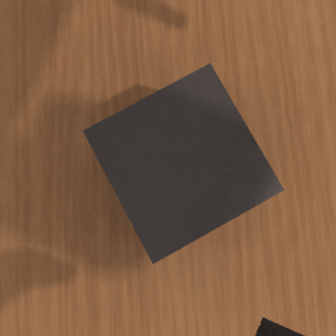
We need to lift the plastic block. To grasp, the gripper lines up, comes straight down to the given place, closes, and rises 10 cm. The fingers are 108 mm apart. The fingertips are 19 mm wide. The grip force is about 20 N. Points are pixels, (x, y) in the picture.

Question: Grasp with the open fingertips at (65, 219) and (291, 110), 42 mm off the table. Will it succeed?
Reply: Yes
